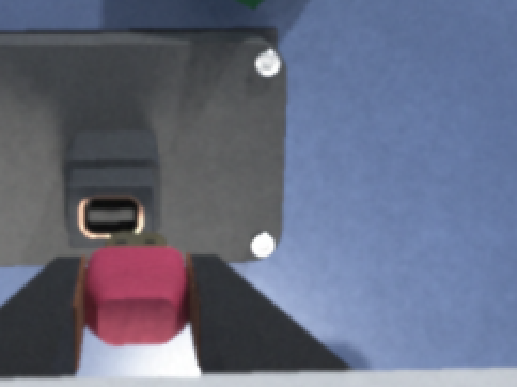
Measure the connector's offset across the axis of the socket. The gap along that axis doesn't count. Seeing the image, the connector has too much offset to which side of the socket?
The right
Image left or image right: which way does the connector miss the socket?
Image right
